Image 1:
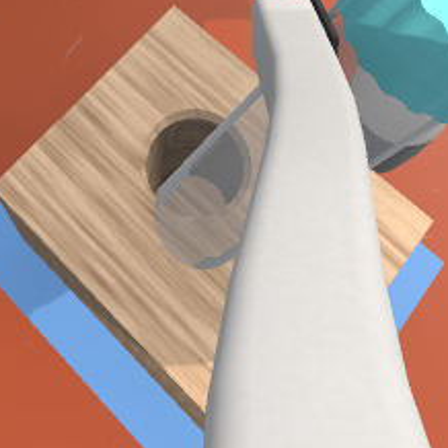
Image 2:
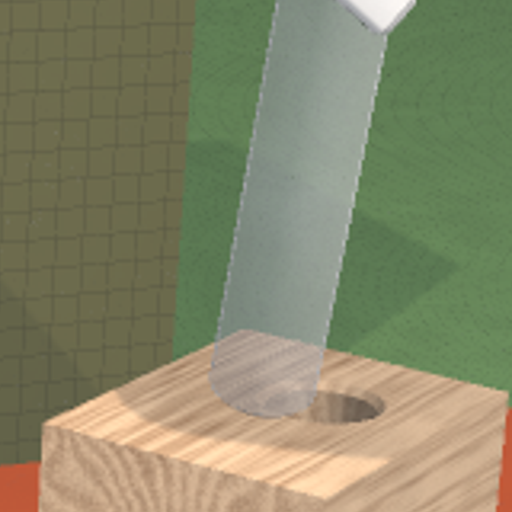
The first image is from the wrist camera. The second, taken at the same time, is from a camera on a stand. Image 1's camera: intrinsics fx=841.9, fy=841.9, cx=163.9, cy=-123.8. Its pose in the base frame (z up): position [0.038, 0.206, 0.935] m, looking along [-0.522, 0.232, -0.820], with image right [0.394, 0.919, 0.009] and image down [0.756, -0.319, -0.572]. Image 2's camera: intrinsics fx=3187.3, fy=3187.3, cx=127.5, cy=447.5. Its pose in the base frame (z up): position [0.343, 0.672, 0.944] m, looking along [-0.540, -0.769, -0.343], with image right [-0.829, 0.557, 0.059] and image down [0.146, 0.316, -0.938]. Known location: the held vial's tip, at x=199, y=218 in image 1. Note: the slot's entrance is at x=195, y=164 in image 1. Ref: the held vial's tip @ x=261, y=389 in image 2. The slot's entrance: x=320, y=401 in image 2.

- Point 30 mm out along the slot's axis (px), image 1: x=201, y=117
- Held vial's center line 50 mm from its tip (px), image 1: x=295, y=137
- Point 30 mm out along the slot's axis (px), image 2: x=334, y=246
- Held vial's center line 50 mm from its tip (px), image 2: x=305, y=155
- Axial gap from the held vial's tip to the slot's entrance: 2.5 mm
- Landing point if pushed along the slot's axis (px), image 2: x=260, y=402
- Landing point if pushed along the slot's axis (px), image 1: x=198, y=221

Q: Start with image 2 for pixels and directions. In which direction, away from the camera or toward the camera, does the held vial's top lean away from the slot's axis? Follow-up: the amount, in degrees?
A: Toward, 14.6°

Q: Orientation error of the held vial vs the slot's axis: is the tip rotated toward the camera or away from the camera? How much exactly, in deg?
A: Away, 14.6°

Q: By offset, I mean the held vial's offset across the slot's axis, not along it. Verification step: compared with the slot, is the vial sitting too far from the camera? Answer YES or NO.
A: NO

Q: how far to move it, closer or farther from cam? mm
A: farther, 3.4 mm

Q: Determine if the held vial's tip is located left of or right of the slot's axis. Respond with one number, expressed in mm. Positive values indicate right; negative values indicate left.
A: -11.1

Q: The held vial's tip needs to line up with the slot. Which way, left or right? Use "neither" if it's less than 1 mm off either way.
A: Right

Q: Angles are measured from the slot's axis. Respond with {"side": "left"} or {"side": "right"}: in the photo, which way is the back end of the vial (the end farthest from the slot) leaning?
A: {"side": "right"}

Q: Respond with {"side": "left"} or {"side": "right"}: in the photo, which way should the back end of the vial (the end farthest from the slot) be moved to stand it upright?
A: {"side": "left"}

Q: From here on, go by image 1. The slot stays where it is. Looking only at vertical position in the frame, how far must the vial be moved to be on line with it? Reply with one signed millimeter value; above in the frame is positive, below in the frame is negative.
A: +11.7 mm
